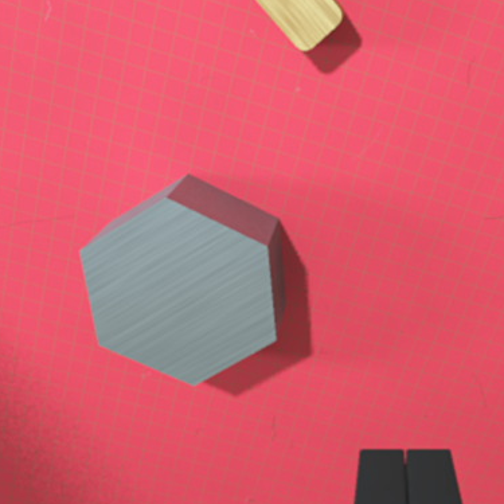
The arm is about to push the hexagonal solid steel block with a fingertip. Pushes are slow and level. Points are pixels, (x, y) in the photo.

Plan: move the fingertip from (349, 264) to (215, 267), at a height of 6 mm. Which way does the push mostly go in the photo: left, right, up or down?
left

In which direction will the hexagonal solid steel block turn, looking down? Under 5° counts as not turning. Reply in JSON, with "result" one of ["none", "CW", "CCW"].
{"result": "none"}
